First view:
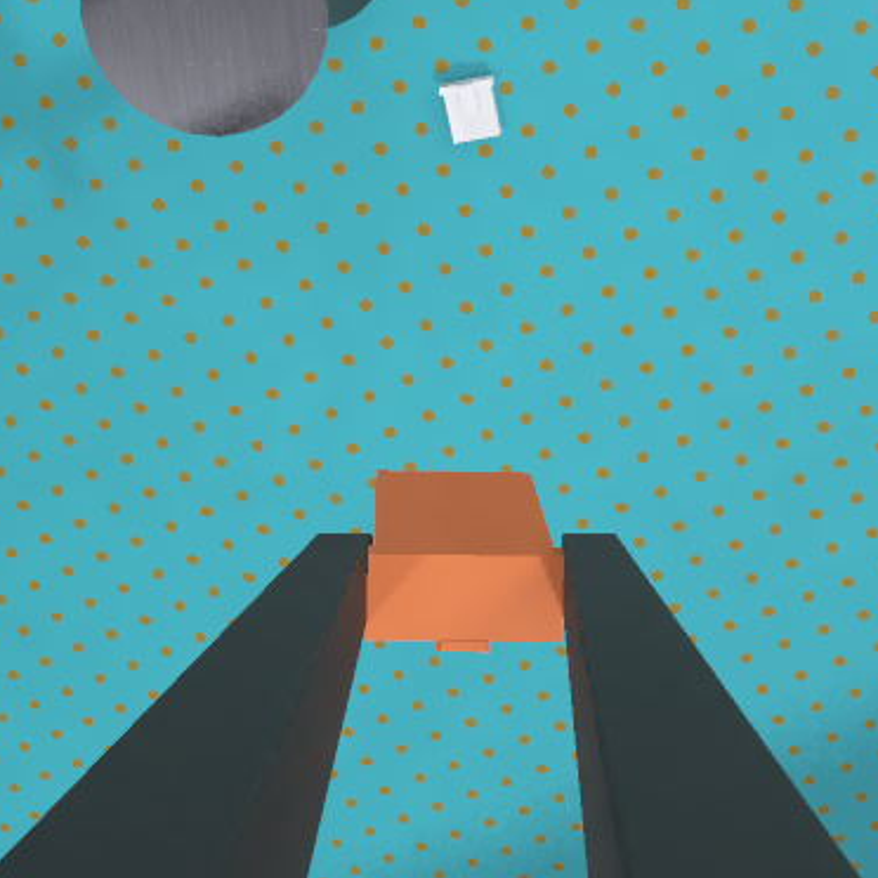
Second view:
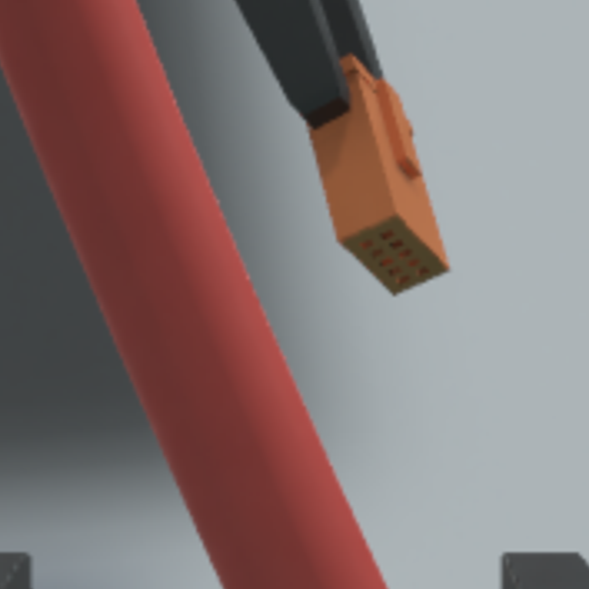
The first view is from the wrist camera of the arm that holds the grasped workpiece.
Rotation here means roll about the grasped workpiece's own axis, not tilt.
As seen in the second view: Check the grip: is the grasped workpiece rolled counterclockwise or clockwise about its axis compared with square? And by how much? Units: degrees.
Counterclockwise, 3°
